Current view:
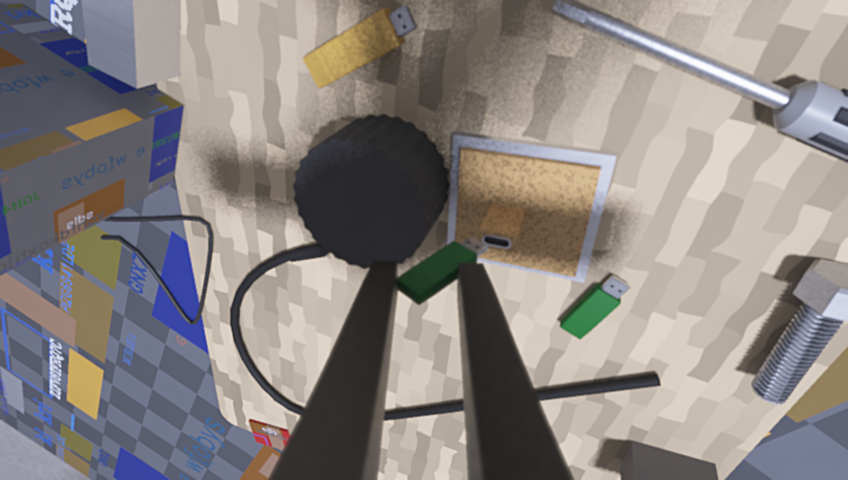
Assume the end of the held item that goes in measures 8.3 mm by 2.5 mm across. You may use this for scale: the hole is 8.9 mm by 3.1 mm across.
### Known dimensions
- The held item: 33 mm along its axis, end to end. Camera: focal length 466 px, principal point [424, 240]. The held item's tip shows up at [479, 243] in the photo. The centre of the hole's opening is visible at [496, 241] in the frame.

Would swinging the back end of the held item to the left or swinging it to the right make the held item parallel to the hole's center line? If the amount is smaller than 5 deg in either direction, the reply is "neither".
right
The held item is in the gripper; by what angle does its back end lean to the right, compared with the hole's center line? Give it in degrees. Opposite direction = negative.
-25
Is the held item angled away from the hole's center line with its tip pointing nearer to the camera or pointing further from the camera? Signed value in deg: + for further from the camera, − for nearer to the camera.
-13
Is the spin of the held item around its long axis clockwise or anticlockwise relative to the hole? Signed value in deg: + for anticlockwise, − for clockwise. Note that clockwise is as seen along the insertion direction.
1
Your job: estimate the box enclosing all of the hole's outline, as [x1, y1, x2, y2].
[483, 236, 509, 247]
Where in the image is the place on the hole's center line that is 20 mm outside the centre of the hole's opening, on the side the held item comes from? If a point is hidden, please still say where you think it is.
[483, 274]
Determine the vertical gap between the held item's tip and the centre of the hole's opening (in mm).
3 mm
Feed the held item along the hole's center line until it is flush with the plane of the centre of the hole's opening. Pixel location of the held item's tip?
[481, 238]
